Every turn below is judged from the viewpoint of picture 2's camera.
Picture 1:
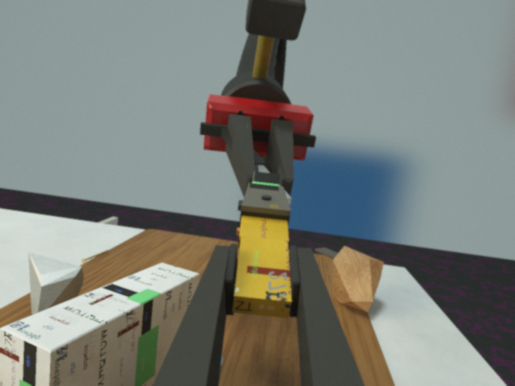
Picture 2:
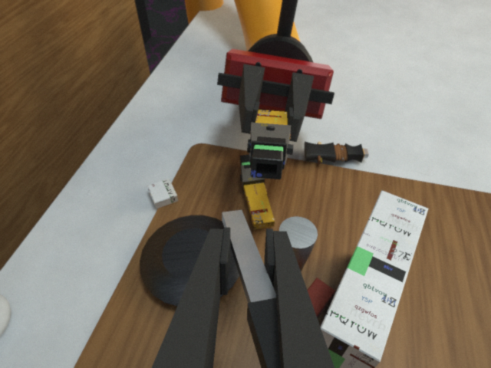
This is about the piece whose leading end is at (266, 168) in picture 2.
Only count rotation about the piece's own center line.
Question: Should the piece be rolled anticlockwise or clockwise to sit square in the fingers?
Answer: Clockwise
